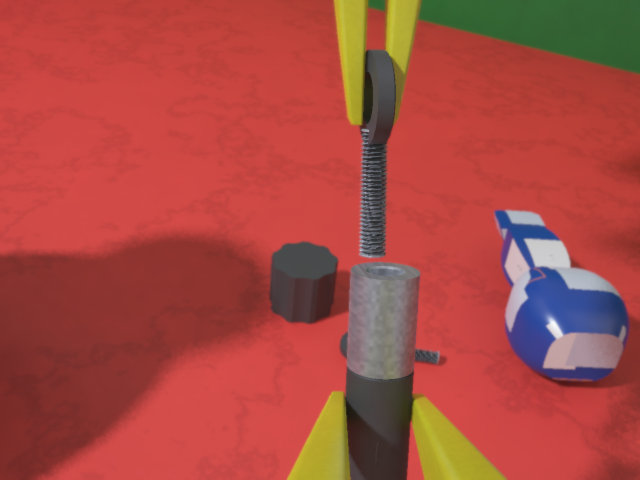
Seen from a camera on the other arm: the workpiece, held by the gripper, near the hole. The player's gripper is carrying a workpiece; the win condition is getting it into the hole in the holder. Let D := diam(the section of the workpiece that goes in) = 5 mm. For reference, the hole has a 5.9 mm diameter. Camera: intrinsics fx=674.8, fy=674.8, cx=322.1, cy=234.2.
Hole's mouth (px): (385, 270)
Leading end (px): (372, 255)
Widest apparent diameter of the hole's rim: 35 px
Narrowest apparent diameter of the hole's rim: 9 px
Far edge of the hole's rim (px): (385, 266)
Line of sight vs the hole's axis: 75°
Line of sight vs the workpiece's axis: 76°
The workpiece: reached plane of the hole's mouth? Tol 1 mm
Yes
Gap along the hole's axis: 0.2 mm
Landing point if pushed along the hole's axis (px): (372, 256)
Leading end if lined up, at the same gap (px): (385, 269)
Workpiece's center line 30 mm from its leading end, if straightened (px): (380, 87)
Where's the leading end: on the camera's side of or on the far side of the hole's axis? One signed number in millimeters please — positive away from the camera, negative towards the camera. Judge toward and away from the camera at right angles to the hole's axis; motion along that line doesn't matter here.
9.8
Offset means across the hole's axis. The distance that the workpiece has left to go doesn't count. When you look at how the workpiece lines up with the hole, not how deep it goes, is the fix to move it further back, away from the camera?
No
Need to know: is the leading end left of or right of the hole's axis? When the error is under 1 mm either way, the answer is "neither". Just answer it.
Left
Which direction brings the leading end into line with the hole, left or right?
Right
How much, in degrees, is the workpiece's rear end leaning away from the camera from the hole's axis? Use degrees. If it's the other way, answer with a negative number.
-1
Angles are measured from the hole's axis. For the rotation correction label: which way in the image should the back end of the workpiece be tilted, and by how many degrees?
Right, 2°
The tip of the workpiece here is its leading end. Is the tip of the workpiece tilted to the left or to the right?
The tip is tilted to the right.
